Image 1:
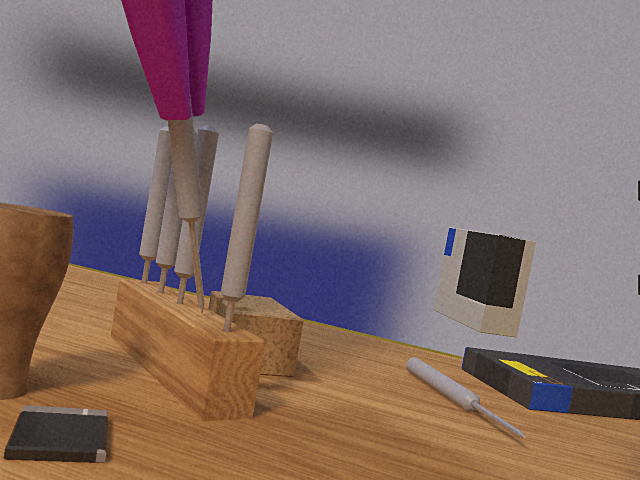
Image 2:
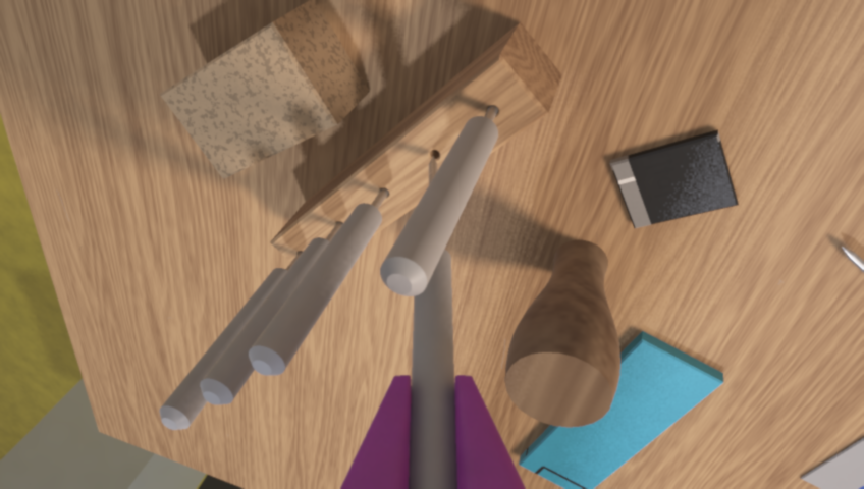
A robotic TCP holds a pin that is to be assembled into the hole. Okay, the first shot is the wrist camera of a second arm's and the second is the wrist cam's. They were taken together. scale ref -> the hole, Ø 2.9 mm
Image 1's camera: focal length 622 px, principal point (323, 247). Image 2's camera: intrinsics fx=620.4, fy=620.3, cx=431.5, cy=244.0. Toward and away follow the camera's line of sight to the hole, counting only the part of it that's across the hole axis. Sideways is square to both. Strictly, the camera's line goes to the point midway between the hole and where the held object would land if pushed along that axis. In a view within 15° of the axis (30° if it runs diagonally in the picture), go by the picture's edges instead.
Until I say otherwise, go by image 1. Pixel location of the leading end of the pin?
(202, 312)

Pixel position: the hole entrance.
(201, 316)

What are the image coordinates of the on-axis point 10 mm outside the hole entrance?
(205, 290)

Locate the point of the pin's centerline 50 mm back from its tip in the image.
(187, 181)

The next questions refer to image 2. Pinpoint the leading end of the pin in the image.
(433, 156)

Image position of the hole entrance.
(434, 154)

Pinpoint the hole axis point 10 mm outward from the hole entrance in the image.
(423, 172)

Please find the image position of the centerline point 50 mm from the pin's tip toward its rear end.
(433, 300)

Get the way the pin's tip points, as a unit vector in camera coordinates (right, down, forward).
[0.00, -0.72, 0.69]

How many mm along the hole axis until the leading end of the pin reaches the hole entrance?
1.3 mm

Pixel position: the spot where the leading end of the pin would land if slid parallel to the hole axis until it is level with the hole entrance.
(434, 154)

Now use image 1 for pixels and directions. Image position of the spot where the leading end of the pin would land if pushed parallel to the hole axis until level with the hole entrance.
(201, 316)

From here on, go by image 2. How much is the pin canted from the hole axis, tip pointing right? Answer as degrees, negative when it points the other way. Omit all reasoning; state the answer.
-19

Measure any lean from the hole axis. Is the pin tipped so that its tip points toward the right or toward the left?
Its tip points toward the left.

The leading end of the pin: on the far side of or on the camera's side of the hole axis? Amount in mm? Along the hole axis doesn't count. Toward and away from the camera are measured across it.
Camera's side, 0.2 mm

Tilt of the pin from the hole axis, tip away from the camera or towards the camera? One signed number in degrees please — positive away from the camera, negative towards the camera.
-1
